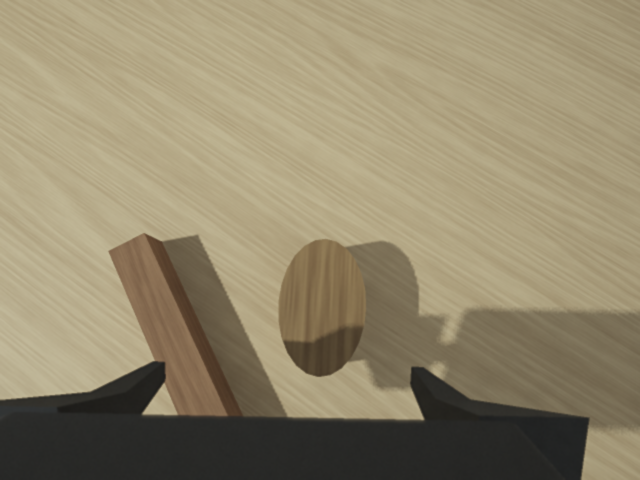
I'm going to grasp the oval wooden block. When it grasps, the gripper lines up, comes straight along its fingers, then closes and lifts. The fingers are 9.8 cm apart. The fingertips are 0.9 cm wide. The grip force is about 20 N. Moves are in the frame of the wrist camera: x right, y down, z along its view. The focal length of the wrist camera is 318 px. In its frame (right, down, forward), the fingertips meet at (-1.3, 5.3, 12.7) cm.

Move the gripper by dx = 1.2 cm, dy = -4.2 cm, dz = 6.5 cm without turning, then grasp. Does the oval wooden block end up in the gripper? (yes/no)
yes

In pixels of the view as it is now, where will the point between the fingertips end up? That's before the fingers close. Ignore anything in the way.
(318, 258)

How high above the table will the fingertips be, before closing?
1.3 cm

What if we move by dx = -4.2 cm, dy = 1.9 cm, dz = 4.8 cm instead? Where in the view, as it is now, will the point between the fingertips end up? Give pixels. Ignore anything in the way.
(221, 370)

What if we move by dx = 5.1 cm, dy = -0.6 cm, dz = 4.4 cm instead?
(391, 328)

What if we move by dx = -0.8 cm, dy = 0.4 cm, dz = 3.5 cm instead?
(280, 352)

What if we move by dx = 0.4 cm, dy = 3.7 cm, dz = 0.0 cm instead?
(299, 464)
